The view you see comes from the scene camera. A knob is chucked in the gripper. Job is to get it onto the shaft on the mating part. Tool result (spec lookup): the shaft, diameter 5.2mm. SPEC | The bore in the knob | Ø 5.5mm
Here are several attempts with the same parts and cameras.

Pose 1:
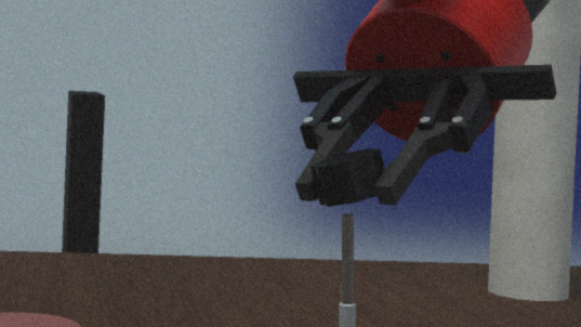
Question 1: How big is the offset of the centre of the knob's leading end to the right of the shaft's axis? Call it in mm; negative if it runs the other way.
3.0
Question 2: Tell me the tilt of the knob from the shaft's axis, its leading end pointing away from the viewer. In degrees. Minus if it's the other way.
0
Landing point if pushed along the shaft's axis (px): (354, 211)
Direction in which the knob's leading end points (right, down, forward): [0.25, 0.96, 0.11]

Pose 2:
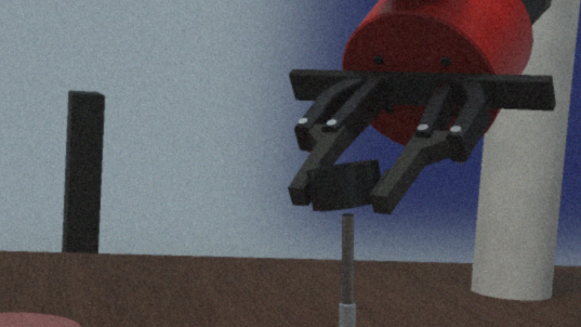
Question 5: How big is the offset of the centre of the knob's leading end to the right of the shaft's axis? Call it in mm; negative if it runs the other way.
0.4
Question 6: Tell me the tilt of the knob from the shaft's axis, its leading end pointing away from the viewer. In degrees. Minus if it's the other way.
-5
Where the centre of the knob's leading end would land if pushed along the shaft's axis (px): (348, 215)
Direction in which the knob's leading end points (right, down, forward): [0.17, 0.99, 0.04]

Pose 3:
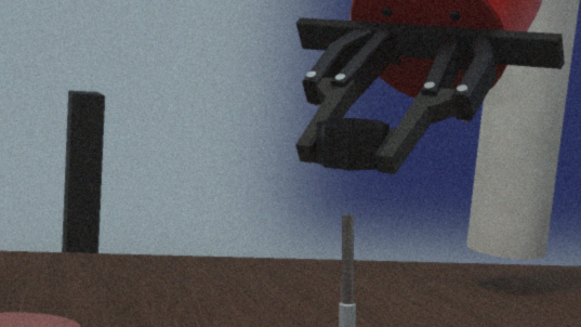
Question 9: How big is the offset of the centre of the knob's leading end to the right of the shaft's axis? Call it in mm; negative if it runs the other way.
1.5
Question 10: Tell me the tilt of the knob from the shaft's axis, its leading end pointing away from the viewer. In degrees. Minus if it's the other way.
3
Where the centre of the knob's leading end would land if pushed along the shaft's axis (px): (351, 212)
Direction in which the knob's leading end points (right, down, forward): [-0.01, 0.98, 0.20]

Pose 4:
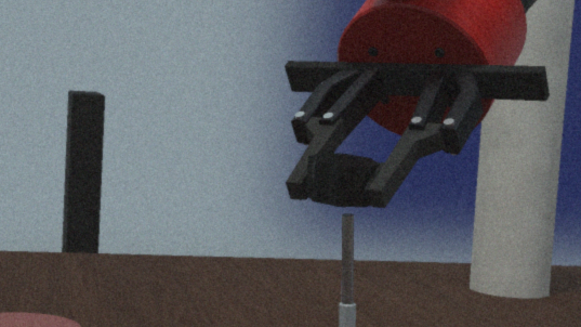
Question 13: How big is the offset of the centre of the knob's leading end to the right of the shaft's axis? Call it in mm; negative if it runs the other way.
-3.4
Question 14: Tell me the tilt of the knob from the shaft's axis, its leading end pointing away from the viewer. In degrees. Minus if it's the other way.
2
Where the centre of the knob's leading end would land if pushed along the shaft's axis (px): (339, 211)
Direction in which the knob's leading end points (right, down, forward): [-0.08, 0.98, 0.20]

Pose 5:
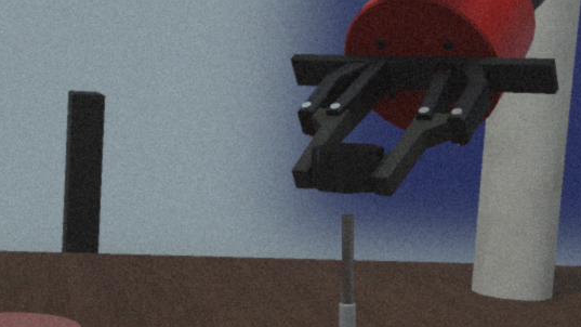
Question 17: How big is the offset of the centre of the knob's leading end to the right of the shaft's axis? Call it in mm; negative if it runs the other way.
0.0
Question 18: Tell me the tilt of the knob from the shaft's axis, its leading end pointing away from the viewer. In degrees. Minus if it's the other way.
0
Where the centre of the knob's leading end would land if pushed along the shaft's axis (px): (347, 214)
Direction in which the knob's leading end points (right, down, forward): [0.01, 0.99, 0.15]

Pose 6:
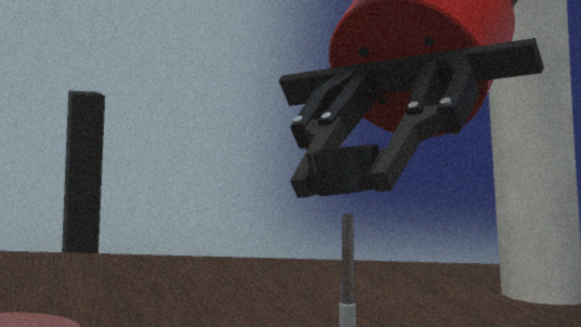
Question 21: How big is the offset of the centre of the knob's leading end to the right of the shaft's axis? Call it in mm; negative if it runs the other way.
0.1
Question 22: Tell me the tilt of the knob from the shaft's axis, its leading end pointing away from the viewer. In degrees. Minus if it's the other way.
-3
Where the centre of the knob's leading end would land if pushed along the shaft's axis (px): (348, 214)
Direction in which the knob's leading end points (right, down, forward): [0.15, 0.99, 0.07]

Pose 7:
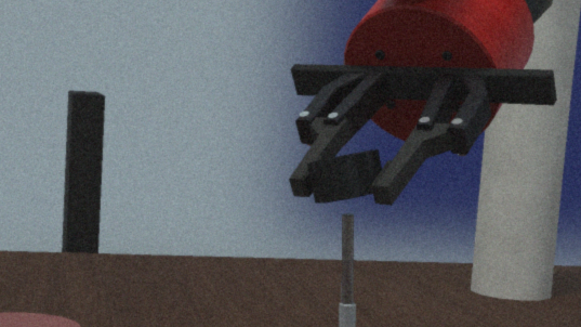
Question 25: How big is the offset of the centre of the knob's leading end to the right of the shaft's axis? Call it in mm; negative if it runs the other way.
1.1
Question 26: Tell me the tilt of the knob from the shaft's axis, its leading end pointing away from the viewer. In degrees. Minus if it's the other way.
-6
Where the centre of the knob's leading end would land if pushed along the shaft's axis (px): (350, 214)
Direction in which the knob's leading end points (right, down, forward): [0.20, 0.98, 0.02]

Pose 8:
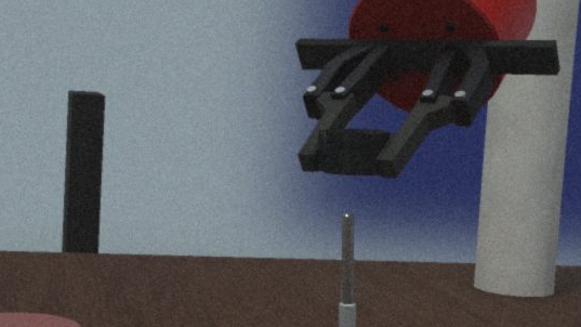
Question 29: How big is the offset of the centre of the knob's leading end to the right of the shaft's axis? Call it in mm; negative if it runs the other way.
2.2
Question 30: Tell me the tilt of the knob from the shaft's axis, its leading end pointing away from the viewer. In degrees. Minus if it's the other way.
-2
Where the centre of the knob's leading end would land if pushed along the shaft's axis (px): (353, 210)
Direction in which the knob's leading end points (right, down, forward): [-0.01, 0.99, 0.12]
